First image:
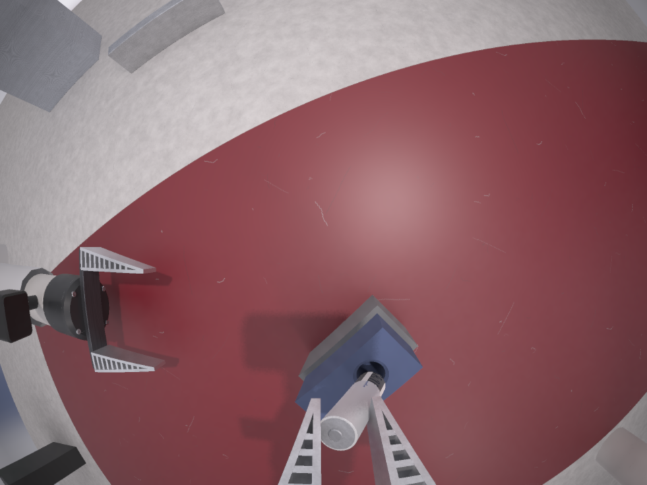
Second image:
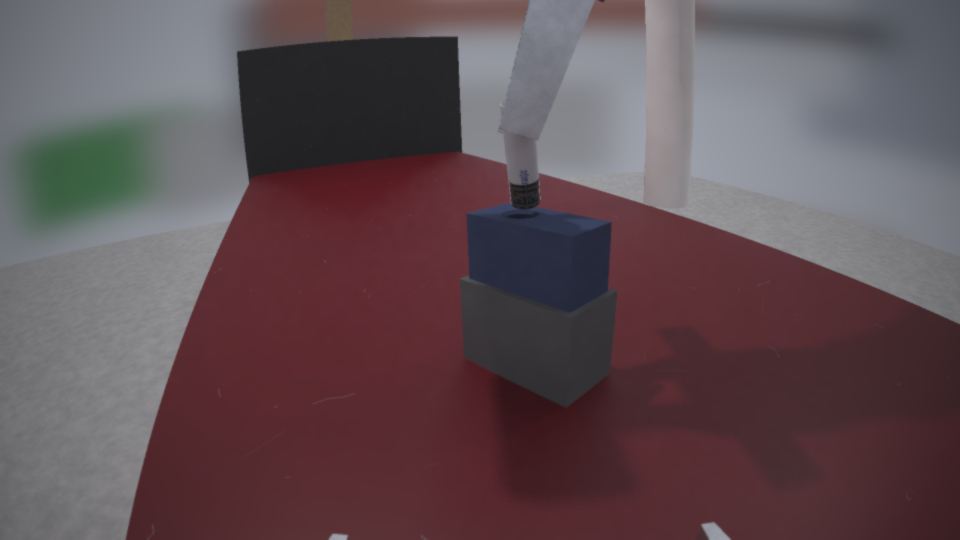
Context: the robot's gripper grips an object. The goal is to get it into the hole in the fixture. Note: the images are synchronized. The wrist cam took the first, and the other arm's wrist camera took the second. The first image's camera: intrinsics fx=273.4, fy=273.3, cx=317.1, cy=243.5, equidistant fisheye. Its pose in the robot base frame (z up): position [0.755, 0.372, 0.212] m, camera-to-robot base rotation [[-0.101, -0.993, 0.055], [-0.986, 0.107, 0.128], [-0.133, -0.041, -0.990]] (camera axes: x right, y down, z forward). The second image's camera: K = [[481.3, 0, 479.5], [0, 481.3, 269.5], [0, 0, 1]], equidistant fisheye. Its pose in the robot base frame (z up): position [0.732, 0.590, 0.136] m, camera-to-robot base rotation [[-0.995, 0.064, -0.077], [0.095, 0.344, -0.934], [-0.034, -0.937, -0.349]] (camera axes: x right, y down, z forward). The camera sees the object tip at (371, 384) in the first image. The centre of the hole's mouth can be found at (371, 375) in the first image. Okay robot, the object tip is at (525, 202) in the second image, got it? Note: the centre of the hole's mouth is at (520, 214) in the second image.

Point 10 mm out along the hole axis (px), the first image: (372, 384)
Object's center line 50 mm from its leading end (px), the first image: (336, 434)
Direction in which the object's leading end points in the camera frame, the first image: [0.40, 0.13, 0.91]
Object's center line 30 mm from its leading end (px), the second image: (520, 144)
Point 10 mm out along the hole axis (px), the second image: (520, 193)
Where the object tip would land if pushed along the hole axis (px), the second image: (525, 214)
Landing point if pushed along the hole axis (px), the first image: (370, 380)
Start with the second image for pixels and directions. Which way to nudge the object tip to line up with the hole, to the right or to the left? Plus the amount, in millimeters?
Left, 2.5 mm
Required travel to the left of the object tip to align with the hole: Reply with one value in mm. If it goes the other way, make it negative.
2.5
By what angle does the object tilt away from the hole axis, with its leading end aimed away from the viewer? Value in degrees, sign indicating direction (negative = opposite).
16
